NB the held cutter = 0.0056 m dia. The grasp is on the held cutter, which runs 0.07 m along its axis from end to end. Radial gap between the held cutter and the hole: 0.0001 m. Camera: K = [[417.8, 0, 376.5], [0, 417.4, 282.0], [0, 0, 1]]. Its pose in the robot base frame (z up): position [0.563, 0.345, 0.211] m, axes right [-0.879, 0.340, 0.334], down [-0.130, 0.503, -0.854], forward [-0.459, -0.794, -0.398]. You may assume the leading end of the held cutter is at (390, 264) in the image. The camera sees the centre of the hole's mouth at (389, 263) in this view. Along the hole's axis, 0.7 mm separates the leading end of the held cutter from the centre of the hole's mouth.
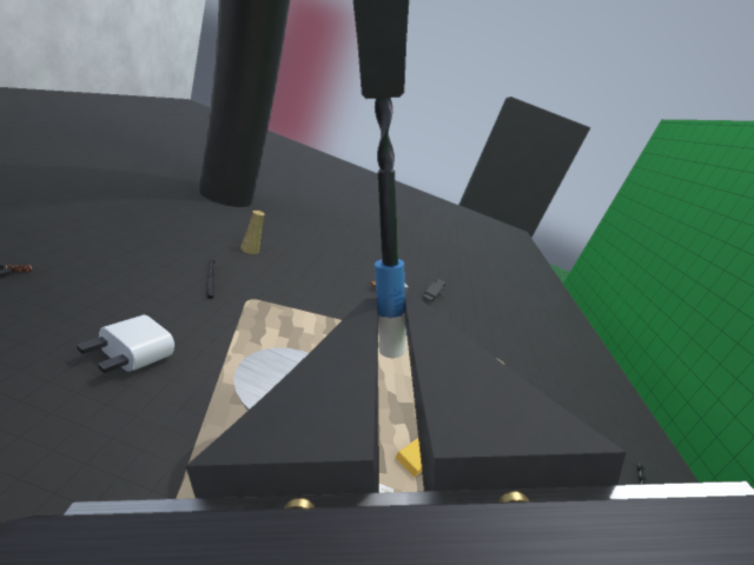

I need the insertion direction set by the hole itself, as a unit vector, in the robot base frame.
[-0.35, 0.14, -0.93]

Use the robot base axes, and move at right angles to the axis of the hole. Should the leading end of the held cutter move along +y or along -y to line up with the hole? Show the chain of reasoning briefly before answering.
Move right ≈ -0.2 mm, along [-0.86, 0.35, 0.38]
Move farther from the camera ≈ 2.2 mm, along [-0.38, -0.93, 0.00]
y: -0.2 × 0.35 + 2.2 × -0.93 = -2.1 mm
Final answer: -y

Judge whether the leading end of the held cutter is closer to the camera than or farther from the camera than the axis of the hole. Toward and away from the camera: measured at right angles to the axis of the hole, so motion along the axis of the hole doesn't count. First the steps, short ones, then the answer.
Leading end at (390, 264), hole at (389, 263)
Gap along the axis ≈ 0.7 mm
Pushed straight in, it lands at (390, 265)
Its miss has a component of 2.4 px closer to the camera
Scale that way ≈ 1.09 px/mm
Offset = 2.4 / 1.09 = 2.2 mm
Final answer: closer

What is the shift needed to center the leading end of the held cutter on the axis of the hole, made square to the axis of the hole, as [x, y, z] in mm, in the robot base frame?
[-0.6, -2.1, -0.1]
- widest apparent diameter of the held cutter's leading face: 13 px
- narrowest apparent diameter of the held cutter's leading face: 4 px
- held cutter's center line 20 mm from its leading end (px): (387, 205)
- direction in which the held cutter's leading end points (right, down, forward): [0.05, 0.92, 0.38]
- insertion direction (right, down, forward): [0.05, 0.91, 0.41]
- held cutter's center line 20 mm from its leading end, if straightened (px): (388, 206)
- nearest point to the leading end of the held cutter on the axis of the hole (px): (389, 261)
